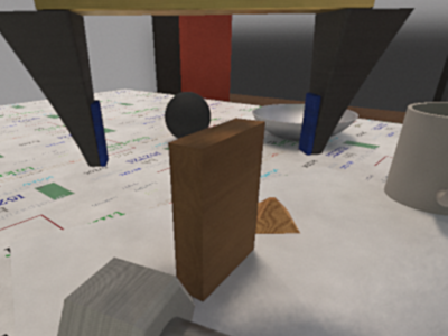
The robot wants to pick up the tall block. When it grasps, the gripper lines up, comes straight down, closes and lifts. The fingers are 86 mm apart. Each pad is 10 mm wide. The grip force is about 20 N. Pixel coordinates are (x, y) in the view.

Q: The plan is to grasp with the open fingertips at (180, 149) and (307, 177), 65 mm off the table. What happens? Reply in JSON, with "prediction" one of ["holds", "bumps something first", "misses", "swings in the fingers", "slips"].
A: {"prediction": "holds"}
